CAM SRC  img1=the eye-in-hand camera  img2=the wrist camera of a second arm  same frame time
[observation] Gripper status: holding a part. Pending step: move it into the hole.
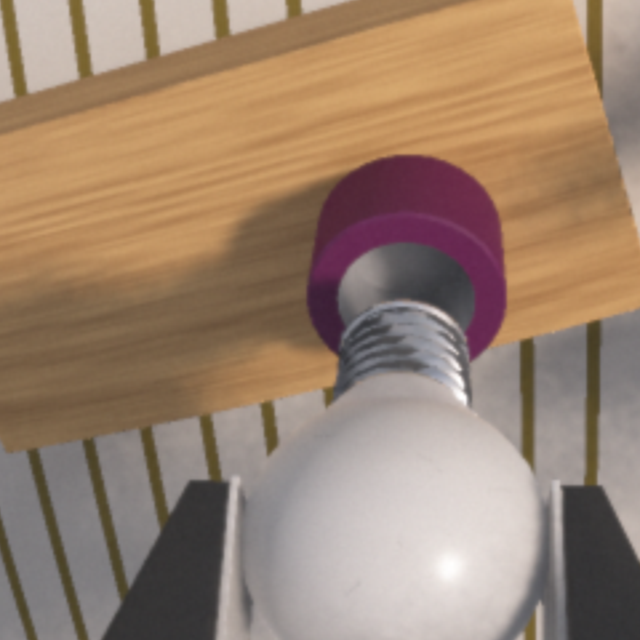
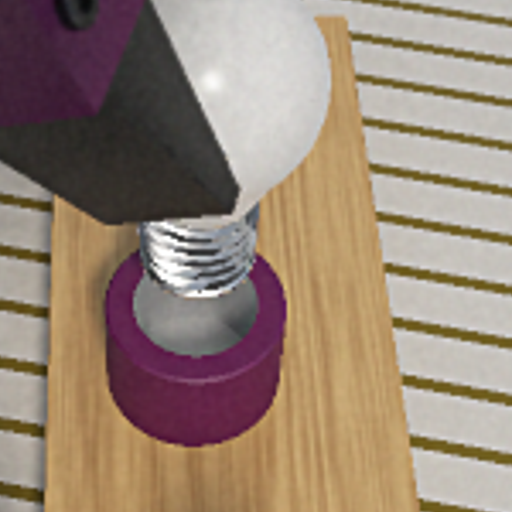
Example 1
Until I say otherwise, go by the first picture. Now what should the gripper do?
It's lined up and straight, so slide it straight in.
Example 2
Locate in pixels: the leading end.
x=404, y=351
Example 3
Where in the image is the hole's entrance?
x=406, y=302
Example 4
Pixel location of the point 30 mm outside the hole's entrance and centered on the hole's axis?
x=399, y=470
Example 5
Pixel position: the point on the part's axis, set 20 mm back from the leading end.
x=399, y=470
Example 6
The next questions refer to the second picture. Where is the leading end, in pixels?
x=197, y=254
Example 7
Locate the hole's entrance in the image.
x=195, y=303
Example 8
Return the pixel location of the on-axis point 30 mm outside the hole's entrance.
x=201, y=144
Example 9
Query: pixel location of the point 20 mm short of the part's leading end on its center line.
x=201, y=144
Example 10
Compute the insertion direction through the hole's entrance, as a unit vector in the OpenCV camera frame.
[-0.04, 0.68, 0.73]
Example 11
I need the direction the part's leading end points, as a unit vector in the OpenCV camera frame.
[-0.04, 0.68, 0.73]
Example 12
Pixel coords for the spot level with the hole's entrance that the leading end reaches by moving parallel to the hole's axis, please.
x=195, y=303
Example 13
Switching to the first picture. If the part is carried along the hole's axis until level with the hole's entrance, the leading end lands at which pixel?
x=406, y=302
